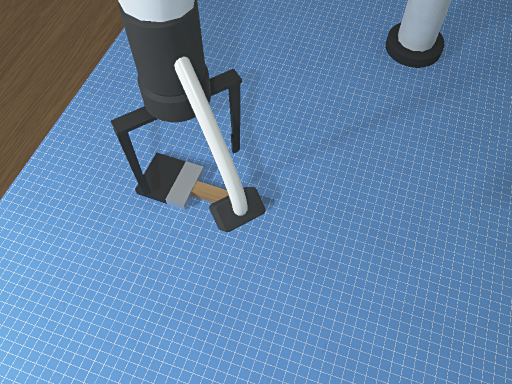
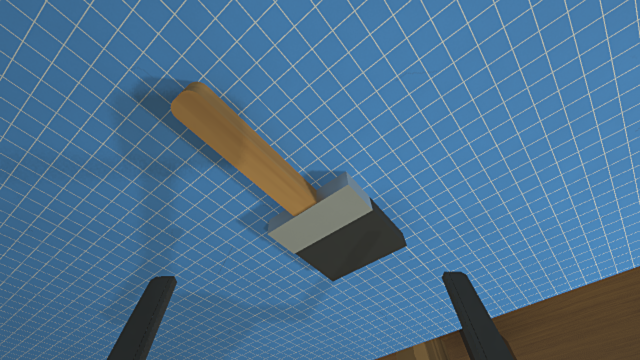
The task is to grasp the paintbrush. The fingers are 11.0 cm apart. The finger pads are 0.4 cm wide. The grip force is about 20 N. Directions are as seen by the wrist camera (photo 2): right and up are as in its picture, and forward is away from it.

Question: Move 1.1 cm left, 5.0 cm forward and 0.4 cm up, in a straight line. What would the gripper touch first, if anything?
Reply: Nothing

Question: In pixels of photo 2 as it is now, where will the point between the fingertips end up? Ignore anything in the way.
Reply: [294, 241]
